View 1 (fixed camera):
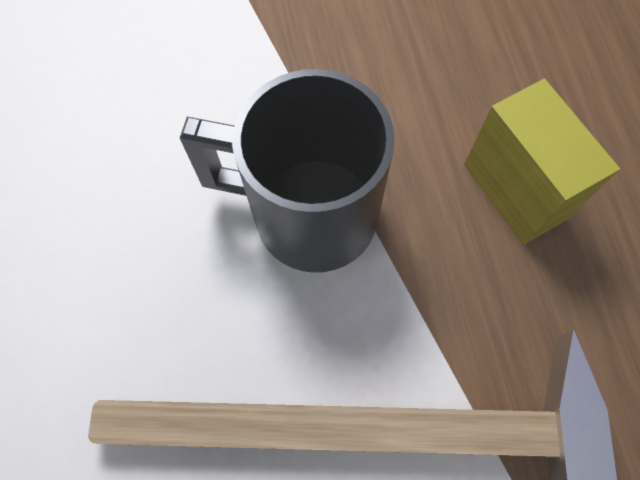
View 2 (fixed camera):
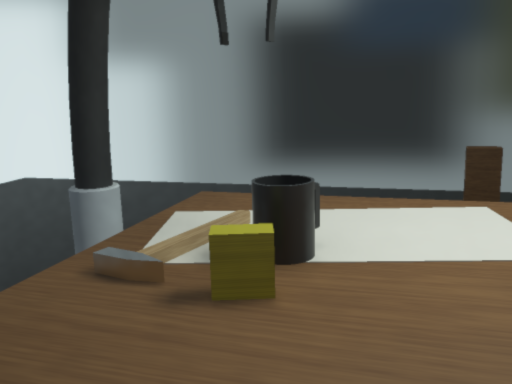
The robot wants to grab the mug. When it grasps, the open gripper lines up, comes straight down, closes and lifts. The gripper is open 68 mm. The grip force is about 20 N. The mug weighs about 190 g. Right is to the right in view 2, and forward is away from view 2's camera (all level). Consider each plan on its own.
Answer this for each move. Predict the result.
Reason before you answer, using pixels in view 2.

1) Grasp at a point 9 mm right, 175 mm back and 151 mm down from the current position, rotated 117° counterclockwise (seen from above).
Open fingertips: (256, 176) and (257, 166)
Their height above the table: 98 mm
Way in: clear.
Between the pads: nothing. They close 11 mm short of it.
Answer: The fingers miss it, and close on air.

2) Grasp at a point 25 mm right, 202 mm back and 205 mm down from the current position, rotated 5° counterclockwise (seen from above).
Open fingertips: (244, 221) and (303, 226)
Their height above the table: 44 mm
Way in: clear.
The fingers overlap it by 43 mm from their tips.
They meet a corner or a slope.
That's too steep for friction to hold.
Answer: It slips out as the fingers close.

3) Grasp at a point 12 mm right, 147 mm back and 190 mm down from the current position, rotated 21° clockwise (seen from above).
Open fingertips: (241, 195) and (280, 204)
Their height above the table: 59 mm
Way in: clear.
The fingers overlap it by 28 mm from their tips.
Width at the pads: 4 mm
Once gripped, the pads press on it head-on.
Weight: about 190 g
Center of mass: (287, 221), 33 mm horizontally from the middle of where it's gripped
The pads can hold that.
Answer: It's held firmly, and lifts cleanly.

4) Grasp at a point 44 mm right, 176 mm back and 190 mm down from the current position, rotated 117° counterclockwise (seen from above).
Open fingertips: (290, 212) and (287, 198)
Their height above the table: 58 mm
Way in: a finger hits the mug at (282, 175).
Answer: A finger hits the mug on the way in.

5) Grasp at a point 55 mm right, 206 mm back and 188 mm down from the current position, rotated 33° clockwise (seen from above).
Open fingertips: (283, 202) and (319, 215)
Their height above the table: 61 mm
Way in: clear.
The fingers overlap it by 26 mm from their tips.
Width at the pads: 4 mm
Once gripped, the pads press on it about 10° from head-on.
Weight: about 190 g
Center of mass: (287, 221), 36 mm horizontally from the middle of where it's gripped
The pads can hold that.
Answer: It's held firmly, and lifts cleanly.
